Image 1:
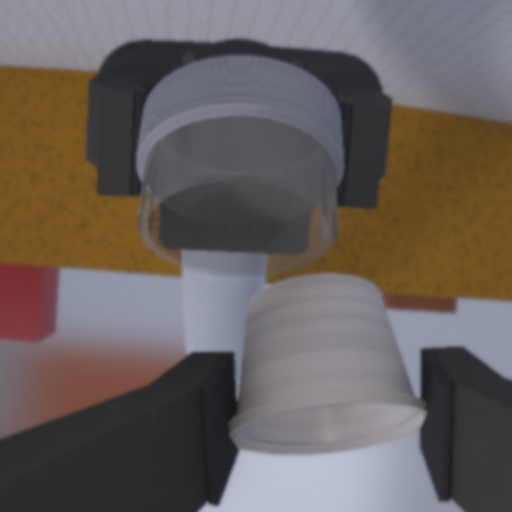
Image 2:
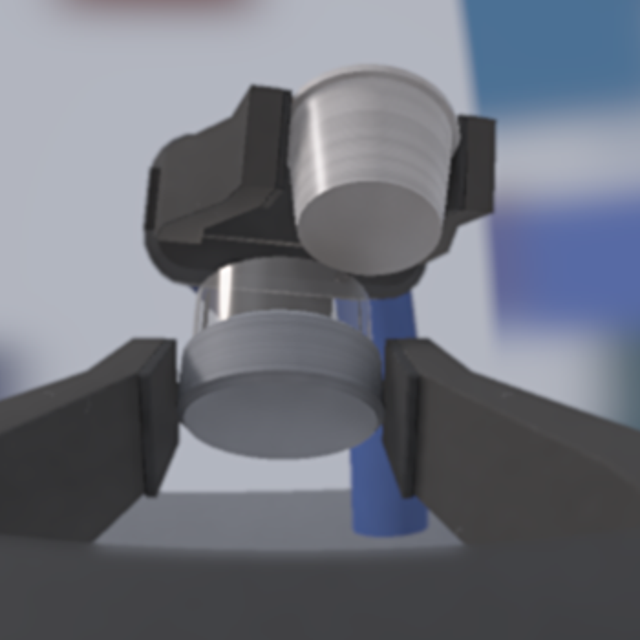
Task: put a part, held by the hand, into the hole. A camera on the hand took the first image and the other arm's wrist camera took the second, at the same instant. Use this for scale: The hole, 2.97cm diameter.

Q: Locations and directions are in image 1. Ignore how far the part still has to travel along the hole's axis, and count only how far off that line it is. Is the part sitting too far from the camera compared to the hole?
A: Yes

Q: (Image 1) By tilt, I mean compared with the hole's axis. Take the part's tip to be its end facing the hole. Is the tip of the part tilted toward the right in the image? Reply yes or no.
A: no

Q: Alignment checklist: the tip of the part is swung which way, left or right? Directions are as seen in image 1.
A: left

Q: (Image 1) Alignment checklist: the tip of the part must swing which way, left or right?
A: right

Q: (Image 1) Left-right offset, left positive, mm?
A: -13.4 mm
